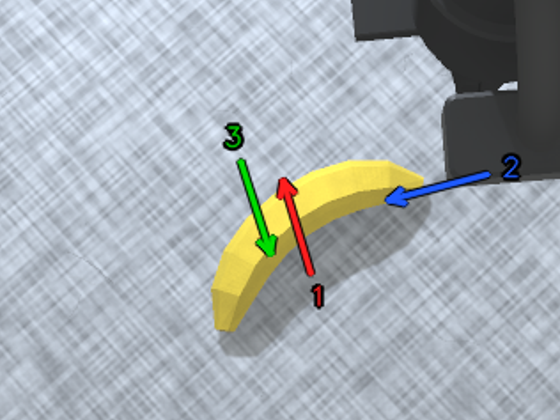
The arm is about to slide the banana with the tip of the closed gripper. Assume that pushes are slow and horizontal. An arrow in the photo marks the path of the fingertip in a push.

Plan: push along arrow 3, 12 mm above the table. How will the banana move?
It slides, and turns counterclockwise by about 30° (seen from above).

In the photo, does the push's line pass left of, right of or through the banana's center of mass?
Left of it
